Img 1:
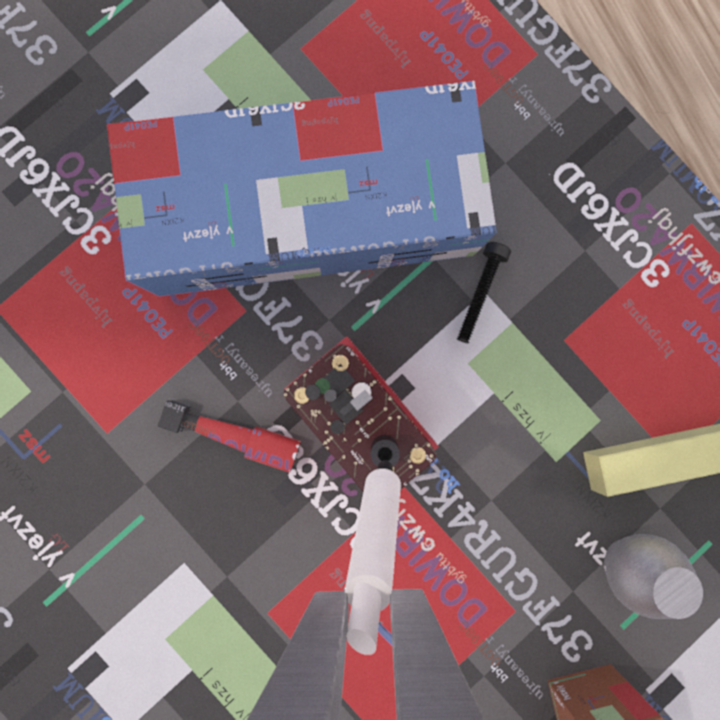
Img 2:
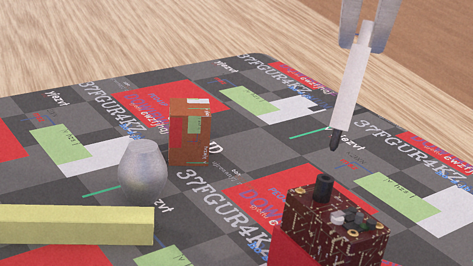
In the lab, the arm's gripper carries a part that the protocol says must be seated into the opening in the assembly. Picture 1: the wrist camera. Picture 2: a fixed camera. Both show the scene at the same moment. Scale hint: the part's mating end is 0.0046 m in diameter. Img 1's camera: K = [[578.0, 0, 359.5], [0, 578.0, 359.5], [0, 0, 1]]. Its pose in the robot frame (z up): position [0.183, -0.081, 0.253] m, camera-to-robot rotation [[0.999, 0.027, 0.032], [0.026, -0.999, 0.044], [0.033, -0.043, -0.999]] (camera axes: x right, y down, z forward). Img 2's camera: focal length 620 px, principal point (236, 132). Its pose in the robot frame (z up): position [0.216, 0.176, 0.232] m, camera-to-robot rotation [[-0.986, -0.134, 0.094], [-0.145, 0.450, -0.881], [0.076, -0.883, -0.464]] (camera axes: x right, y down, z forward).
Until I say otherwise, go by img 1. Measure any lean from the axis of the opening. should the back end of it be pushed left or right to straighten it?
right
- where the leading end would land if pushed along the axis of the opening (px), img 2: (325, 178)
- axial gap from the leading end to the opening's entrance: 15.9 mm
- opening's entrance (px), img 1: (385, 454)
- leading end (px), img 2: (332, 150)
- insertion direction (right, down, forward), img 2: [-0.14, 0.90, 0.42]
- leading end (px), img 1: (385, 463)
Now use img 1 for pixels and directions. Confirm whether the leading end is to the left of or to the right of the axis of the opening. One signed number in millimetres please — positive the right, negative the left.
0.0
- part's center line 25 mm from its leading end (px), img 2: (345, 103)
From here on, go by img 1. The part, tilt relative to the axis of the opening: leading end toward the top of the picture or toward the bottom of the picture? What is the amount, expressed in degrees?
up, 19°
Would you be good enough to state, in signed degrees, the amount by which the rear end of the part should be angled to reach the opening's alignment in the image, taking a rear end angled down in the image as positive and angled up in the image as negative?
-19°
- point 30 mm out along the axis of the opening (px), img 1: (387, 473)
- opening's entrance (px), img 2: (325, 177)
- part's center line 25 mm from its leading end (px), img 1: (379, 512)
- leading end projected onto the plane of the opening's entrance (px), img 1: (385, 454)
